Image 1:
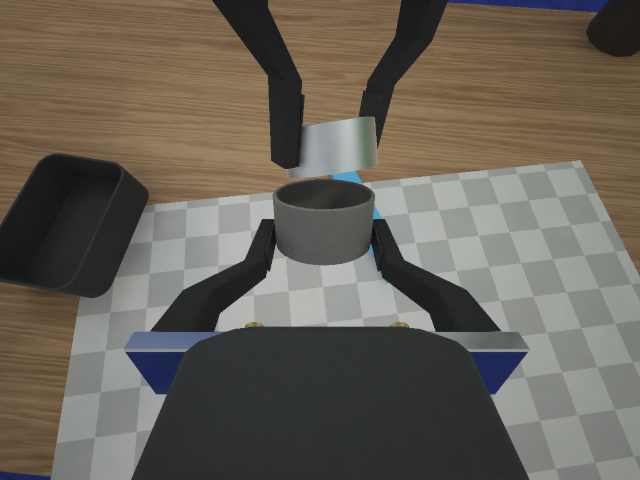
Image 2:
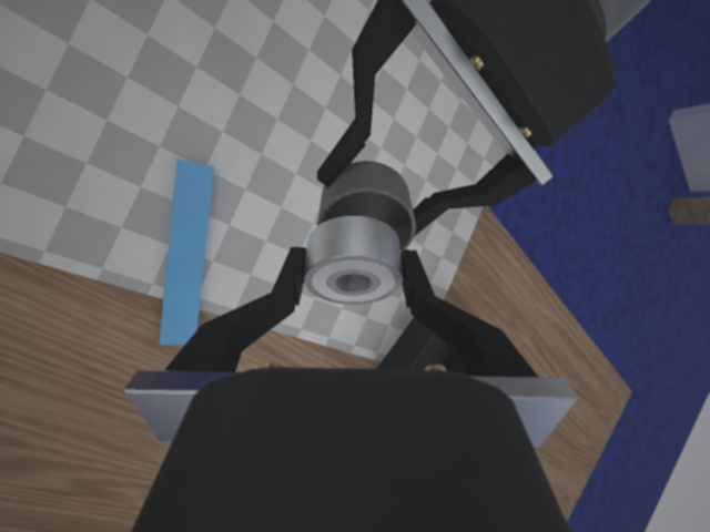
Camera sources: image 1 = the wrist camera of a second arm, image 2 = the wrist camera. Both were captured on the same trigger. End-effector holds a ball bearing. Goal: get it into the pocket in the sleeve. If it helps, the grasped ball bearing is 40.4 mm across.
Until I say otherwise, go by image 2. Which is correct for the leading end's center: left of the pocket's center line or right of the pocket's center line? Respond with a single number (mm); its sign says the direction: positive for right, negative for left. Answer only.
-5.8
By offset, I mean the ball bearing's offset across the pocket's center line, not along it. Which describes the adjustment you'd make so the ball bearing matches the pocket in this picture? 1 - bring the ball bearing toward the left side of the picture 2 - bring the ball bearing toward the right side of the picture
2
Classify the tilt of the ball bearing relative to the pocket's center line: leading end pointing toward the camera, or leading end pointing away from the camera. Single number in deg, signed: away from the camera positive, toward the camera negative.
-12
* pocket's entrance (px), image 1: (323, 192)
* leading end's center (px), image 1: (332, 169)
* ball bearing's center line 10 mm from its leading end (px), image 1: (328, 146)
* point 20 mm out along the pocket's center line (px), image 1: (324, 144)
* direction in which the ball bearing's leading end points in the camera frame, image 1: [0.15, 0.94, 0.32]
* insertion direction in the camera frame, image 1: [0.00, 0.89, 0.45]
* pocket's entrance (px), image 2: (366, 232)
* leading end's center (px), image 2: (353, 246)
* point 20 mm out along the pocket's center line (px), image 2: (367, 263)
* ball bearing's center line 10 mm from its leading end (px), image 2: (353, 265)
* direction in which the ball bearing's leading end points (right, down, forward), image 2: [-0.01, -0.84, 0.54]
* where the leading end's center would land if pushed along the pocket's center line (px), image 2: (353, 233)
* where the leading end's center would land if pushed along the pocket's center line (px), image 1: (331, 189)
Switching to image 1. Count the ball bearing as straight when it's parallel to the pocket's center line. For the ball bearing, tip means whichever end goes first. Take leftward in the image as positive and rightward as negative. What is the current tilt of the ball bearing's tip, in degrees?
-9°
